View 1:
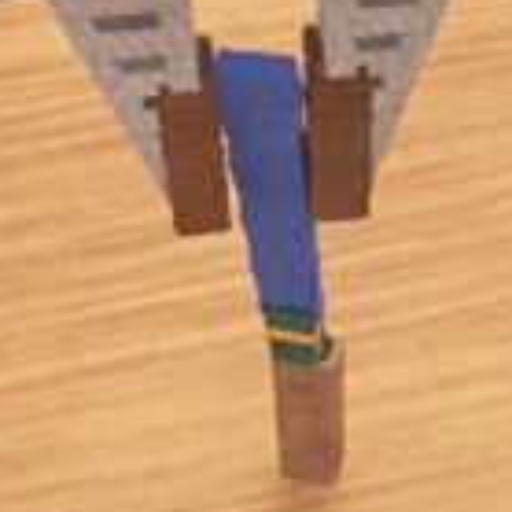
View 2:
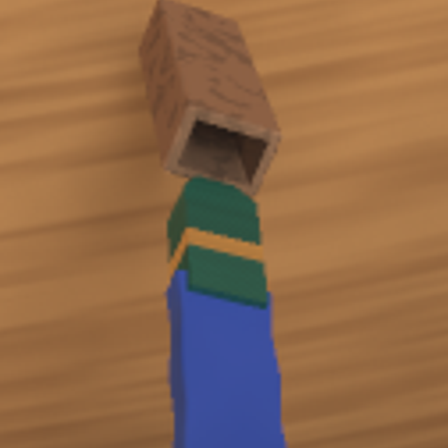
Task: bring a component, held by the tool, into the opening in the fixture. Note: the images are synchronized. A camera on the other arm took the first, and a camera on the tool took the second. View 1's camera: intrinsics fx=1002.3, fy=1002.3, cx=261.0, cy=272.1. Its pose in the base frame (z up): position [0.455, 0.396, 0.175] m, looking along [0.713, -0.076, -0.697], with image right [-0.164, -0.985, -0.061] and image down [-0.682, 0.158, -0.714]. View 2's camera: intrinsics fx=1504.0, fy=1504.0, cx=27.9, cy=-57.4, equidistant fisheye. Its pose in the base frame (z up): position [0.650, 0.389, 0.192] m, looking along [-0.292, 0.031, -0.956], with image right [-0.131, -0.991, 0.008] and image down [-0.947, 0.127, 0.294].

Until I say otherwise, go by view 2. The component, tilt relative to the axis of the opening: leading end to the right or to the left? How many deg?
Right, 6°
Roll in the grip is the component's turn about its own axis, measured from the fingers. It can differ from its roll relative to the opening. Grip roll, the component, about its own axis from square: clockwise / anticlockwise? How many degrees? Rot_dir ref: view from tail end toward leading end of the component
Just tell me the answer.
Clockwise, 19°
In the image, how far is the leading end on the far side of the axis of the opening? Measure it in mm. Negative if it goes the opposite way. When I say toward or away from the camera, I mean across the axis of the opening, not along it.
3.4
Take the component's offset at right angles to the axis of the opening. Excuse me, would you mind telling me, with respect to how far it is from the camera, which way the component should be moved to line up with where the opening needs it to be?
Nearer the camera
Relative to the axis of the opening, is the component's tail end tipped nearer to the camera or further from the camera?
Further
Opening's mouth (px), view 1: [307, 346]
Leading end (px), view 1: [300, 358]
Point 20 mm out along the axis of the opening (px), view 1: [303, 267]
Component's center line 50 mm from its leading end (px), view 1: [273, 183]
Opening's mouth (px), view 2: [223, 153]
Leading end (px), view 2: [210, 190]
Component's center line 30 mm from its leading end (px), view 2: [224, 377]
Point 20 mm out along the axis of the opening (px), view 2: [247, 236]
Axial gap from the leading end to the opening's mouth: 1.3 mm
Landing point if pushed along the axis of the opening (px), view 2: [208, 185]
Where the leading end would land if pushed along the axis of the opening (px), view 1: [300, 363]
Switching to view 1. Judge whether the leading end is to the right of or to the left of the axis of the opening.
Left
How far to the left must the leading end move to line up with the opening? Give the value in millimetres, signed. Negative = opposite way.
-1.3
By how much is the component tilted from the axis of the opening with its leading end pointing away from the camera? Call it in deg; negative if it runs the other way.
12
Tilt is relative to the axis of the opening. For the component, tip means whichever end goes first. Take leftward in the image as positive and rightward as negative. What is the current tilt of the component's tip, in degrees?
-3°
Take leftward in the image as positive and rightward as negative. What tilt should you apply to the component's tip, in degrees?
3°
